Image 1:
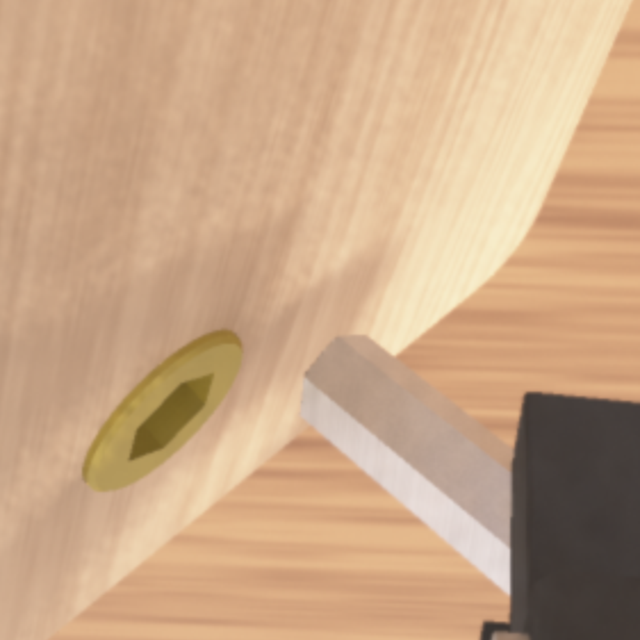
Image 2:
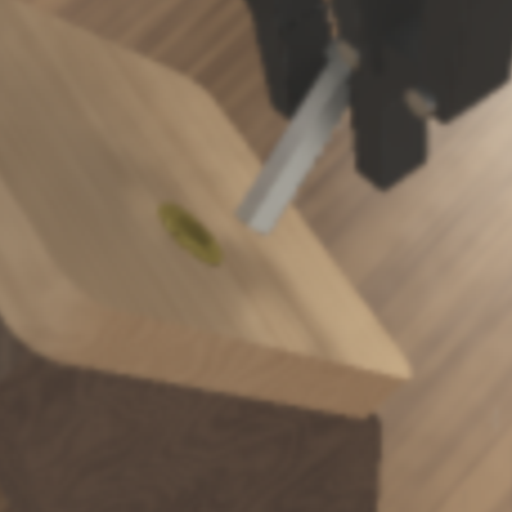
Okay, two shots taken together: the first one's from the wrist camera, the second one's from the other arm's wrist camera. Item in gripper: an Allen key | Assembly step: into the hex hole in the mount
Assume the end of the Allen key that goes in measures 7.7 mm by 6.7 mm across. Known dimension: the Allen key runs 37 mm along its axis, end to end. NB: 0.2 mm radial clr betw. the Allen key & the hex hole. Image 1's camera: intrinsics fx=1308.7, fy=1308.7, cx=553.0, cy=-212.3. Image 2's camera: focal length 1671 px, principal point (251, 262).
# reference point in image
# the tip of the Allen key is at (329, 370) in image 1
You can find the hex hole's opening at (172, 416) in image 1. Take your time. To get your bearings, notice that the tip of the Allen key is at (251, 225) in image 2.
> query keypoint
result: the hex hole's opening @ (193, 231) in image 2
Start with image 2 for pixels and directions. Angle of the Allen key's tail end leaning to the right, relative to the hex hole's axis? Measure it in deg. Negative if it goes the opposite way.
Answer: -12
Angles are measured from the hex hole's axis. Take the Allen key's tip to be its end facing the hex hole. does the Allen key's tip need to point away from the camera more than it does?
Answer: yes
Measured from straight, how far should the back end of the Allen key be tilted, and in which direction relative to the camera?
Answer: 6°, toward the camera
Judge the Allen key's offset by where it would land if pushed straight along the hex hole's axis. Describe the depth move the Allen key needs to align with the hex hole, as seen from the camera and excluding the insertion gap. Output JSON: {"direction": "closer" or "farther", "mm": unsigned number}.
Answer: {"direction": "closer", "mm": 10}
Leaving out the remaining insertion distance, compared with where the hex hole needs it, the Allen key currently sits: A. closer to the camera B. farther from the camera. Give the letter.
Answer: B
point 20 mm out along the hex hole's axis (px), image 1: (353, 625)
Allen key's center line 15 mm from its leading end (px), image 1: (467, 483)
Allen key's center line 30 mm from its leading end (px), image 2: (345, 76)
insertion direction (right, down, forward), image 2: [-0.67, 0.67, 0.30]
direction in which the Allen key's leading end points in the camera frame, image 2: [-0.52, 0.83, 0.21]
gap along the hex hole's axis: 5 mm
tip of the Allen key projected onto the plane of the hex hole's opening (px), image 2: (232, 243)
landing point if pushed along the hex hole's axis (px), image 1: (290, 330)
